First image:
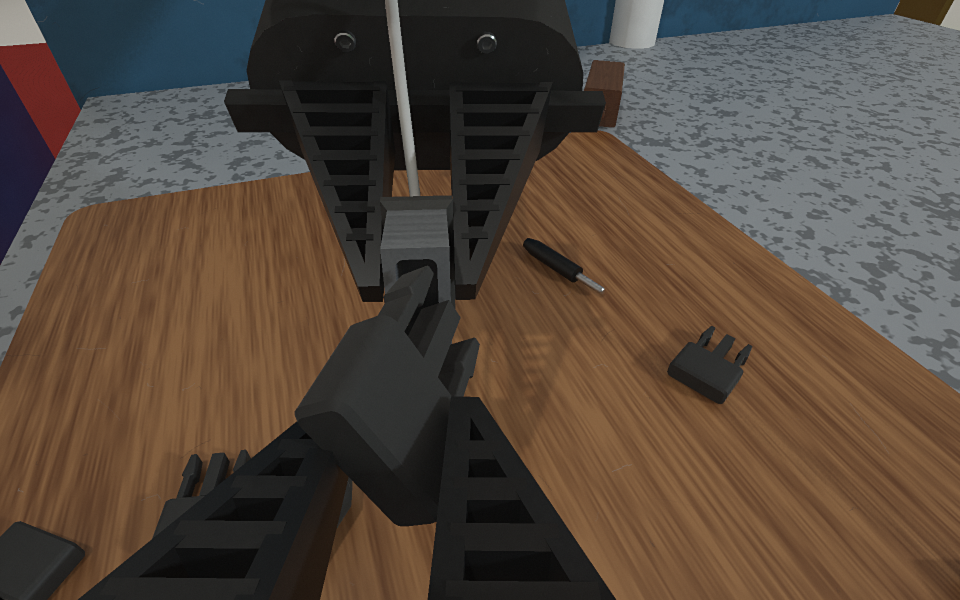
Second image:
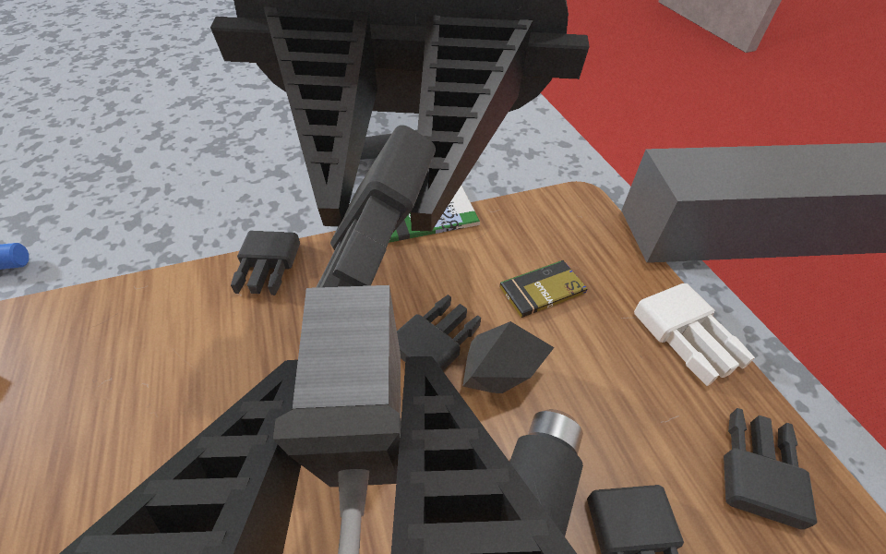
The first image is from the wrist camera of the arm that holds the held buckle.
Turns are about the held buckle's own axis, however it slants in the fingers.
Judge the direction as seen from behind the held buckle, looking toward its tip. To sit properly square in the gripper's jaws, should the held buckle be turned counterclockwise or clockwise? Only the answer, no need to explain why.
clockwise

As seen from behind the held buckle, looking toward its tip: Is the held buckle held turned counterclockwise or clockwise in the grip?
counterclockwise

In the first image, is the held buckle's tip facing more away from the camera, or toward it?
away
